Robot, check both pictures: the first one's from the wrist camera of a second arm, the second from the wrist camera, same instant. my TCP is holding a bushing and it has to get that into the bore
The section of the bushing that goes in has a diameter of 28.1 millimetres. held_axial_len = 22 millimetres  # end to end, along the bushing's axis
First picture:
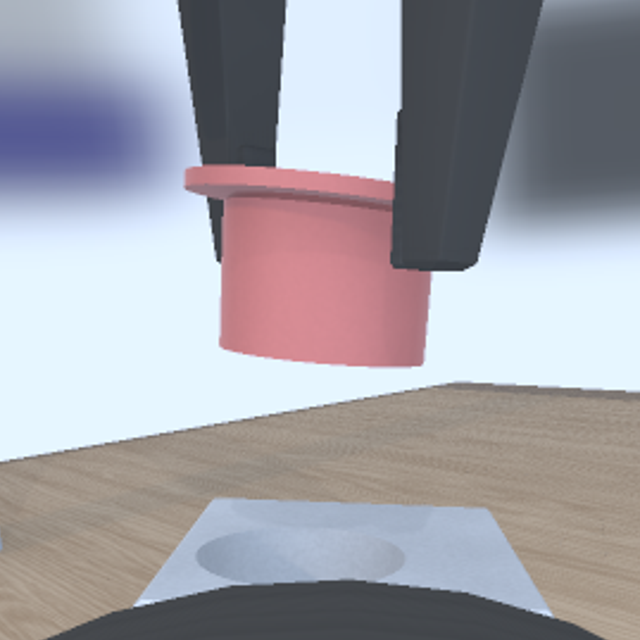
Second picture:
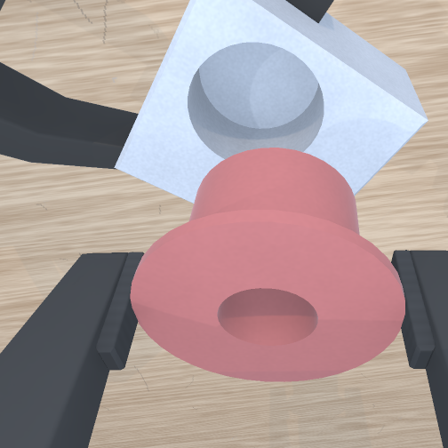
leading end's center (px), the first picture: (323, 354)
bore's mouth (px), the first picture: (302, 554)
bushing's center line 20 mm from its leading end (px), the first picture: (332, 202)
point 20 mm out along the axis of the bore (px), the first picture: (306, 410)
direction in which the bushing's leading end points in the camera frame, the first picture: [-0.10, 0.96, 0.25]
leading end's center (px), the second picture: (275, 215)
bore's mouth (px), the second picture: (256, 111)
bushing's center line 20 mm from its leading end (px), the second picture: (268, 310)
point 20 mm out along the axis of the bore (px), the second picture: (250, 167)
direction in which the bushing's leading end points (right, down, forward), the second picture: [0.04, -0.71, 0.70]
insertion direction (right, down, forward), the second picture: [0.00, -0.70, 0.71]
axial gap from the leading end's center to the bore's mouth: 27.2 mm
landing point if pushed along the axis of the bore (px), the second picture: (277, 132)
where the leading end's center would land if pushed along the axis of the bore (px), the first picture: (318, 541)

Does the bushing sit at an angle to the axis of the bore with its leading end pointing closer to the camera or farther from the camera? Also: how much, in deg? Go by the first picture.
farther, 1°

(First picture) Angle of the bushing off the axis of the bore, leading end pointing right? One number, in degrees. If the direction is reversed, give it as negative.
-2

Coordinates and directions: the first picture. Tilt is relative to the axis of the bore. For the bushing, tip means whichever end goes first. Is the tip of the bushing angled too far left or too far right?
Too far left

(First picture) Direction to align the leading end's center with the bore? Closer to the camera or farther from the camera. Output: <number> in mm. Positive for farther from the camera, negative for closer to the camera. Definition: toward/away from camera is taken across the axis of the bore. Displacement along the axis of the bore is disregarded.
-6.4

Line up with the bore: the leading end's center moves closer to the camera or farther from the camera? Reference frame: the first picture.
closer

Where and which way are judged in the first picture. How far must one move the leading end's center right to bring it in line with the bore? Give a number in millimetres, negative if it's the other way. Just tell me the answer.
-2.1

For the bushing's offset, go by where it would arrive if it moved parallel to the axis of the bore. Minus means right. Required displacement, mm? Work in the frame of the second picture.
4.9 mm

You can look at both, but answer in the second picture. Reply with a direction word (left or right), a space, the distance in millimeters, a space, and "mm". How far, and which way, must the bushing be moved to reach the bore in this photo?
left 4.9 mm
